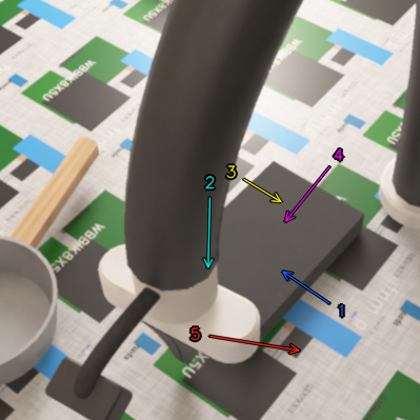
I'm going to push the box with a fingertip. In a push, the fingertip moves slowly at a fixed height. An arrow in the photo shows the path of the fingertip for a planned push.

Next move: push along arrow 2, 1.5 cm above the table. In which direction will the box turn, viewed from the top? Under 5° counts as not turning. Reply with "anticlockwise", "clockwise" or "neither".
anticlockwise
